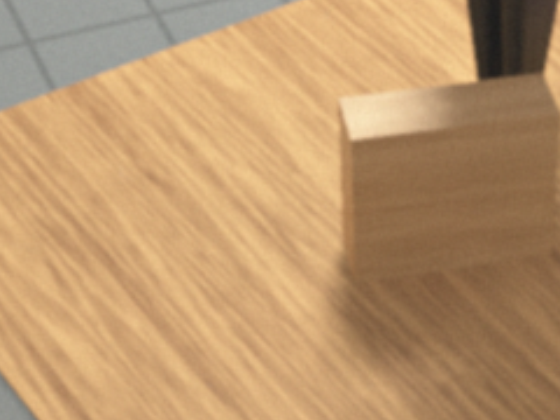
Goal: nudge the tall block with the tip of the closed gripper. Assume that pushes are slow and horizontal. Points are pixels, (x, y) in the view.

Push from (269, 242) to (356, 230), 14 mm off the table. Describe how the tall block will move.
It slides along with almost no turn.
